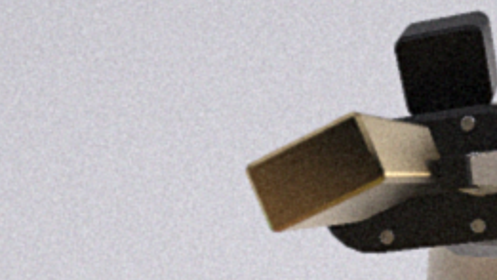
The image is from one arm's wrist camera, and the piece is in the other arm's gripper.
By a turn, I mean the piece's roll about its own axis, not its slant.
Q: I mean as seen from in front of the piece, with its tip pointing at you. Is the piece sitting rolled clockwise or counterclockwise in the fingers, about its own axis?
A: Counterclockwise
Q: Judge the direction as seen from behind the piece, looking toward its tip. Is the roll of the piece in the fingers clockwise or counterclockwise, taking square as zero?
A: Clockwise
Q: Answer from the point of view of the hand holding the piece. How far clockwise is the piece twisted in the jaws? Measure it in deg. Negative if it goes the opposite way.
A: 17
